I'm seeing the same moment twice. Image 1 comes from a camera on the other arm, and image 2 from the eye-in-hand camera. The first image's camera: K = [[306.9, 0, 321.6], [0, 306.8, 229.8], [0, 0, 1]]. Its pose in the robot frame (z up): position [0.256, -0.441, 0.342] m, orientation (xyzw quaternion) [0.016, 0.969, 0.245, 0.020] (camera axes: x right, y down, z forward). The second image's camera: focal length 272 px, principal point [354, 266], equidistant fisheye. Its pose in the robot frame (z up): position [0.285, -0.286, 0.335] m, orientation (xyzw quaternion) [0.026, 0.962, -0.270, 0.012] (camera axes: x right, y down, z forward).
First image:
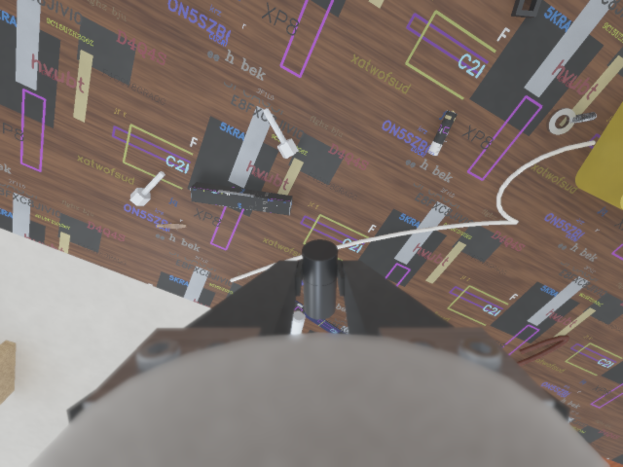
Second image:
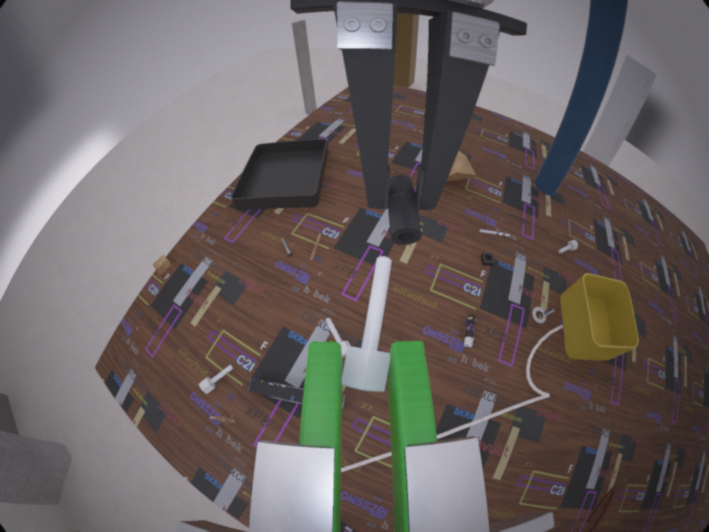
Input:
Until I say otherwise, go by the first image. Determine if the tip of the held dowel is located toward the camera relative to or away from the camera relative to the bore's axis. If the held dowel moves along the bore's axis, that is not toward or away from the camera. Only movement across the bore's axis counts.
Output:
away
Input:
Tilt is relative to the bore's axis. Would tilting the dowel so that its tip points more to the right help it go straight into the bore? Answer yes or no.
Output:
no
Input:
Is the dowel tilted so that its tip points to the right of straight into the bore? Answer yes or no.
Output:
yes
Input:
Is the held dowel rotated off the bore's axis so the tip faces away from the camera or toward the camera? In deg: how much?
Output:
toward, 9 deg
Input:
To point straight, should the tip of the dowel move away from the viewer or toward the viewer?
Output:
away
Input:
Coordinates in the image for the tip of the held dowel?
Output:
[298, 315]
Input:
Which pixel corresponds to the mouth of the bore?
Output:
[319, 307]
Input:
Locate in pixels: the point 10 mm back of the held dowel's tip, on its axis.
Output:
[295, 327]
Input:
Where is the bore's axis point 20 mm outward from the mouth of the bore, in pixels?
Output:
[319, 338]
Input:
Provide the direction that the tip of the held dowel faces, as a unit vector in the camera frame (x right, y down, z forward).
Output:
[0.19, -0.73, -0.66]
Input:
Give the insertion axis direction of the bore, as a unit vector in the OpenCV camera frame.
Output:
[0.00, -0.84, -0.55]
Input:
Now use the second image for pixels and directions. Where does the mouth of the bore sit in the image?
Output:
[406, 236]
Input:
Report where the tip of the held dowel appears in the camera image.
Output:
[384, 258]
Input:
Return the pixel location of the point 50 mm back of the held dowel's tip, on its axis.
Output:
[362, 383]
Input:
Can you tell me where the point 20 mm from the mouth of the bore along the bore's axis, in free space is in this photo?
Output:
[410, 281]
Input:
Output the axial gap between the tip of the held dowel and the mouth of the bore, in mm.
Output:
9 mm
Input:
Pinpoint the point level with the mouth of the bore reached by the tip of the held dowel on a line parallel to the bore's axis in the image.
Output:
[383, 240]
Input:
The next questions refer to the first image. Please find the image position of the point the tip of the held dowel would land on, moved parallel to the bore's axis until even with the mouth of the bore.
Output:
[298, 302]
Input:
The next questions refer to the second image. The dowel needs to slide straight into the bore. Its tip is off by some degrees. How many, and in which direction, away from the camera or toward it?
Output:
7 degrees, toward the camera.
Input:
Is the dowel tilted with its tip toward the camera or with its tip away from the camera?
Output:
It's tilted 7° with its tip toward the camera.
